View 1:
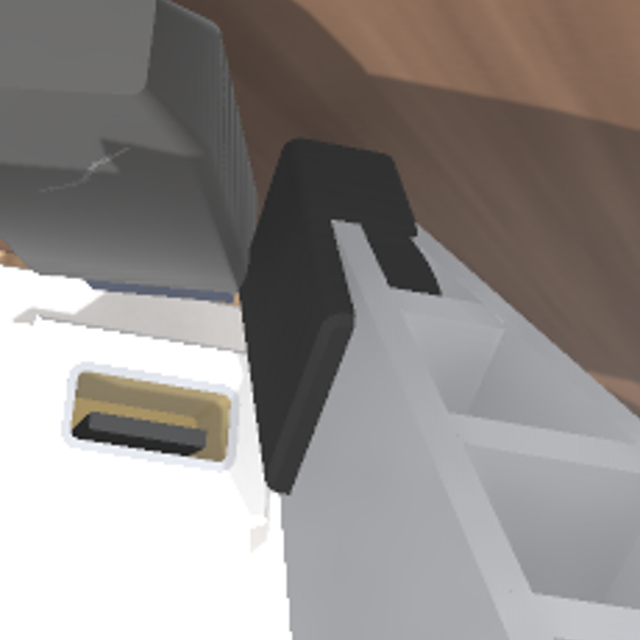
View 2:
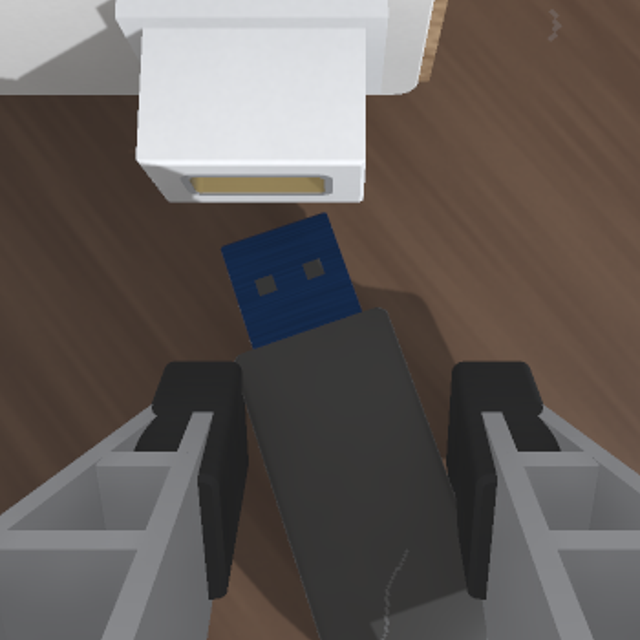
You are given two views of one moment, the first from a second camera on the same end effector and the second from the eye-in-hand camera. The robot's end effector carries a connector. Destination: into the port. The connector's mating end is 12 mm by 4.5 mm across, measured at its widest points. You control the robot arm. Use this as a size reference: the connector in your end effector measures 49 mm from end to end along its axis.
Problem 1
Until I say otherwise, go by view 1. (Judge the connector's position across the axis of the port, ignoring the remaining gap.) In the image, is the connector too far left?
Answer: No

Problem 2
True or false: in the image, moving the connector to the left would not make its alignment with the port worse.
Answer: True

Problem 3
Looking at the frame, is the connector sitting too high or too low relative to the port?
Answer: Too high

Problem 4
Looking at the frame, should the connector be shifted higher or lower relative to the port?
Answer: Lower

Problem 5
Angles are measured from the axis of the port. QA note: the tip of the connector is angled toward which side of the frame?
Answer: Right

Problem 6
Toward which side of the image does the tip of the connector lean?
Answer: Right

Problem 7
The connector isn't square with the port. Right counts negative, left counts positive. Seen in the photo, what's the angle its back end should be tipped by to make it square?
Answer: -20°
